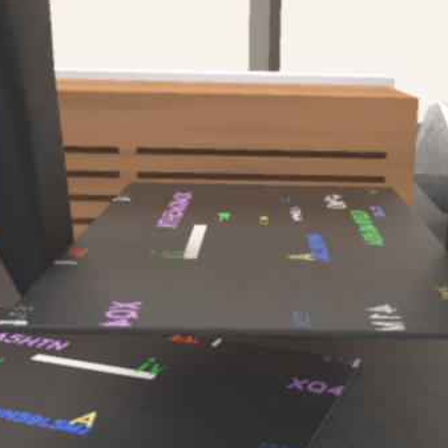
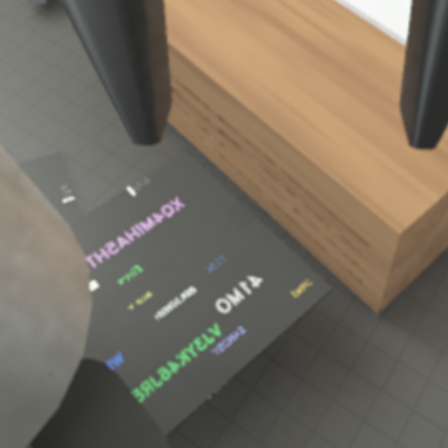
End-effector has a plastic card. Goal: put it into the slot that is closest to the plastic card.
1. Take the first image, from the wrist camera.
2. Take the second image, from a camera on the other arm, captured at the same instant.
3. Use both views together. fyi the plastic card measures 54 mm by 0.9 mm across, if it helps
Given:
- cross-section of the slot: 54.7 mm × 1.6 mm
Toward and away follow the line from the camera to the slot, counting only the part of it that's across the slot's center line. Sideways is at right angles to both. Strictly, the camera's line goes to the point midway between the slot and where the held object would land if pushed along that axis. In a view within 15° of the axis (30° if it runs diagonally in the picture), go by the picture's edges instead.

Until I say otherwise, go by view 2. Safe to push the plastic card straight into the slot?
Yes. It's lined up and straight, so slide it straight in.
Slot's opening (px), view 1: [261, 177]
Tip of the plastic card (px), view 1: [261, 186]
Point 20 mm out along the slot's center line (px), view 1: [261, 194]
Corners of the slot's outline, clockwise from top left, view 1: [140, 171], [382, 176], [381, 183], [140, 178]
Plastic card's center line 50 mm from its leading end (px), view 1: [260, 246]
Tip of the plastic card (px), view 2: [254, 214]
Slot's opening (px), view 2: [287, 190]
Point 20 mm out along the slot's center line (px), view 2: [227, 235]
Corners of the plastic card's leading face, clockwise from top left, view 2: [189, 153], [329, 283], [328, 285], [190, 155]
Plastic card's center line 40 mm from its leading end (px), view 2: [115, 318]
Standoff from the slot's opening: 11 mm
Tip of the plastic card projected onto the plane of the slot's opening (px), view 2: [287, 190]
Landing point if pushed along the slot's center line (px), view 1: [261, 177]
